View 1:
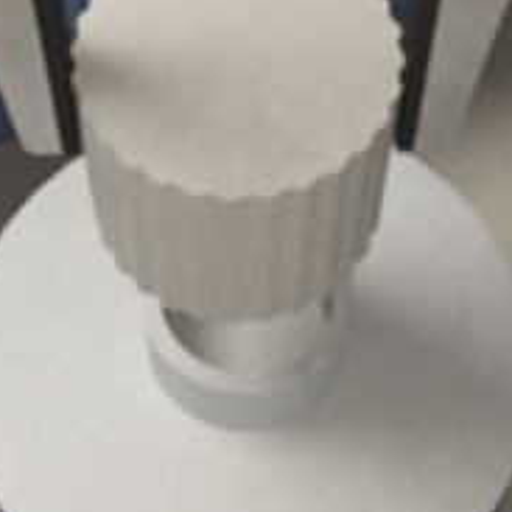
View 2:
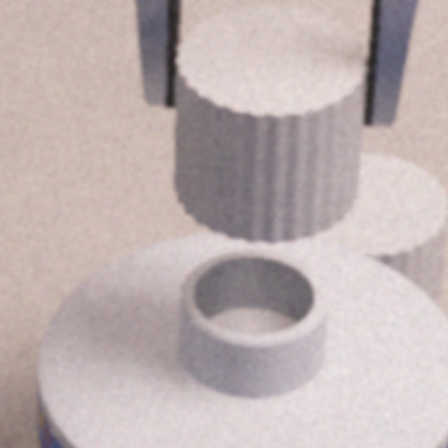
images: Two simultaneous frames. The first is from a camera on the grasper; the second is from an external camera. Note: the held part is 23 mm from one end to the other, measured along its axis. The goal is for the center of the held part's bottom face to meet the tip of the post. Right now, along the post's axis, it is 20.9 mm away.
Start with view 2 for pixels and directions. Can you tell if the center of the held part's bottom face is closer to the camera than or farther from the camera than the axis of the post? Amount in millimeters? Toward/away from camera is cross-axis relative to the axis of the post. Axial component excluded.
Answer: 0 mm
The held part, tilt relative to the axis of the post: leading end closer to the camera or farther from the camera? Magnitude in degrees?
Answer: 1° closer
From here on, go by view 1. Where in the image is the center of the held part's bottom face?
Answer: (237, 194)
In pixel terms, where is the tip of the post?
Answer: (246, 294)
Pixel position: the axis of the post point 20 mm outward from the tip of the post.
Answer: (247, 199)
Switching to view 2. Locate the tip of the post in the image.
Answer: (254, 295)
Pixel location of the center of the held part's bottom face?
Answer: (266, 186)
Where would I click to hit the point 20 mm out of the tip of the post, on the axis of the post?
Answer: (259, 190)
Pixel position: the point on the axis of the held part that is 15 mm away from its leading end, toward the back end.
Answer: (269, 103)
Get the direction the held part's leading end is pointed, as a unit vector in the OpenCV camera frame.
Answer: [0.02, 0.75, 0.67]
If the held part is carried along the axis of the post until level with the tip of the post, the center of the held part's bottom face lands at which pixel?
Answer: (260, 296)
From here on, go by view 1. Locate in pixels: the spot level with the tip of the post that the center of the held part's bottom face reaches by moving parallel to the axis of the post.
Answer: (237, 294)
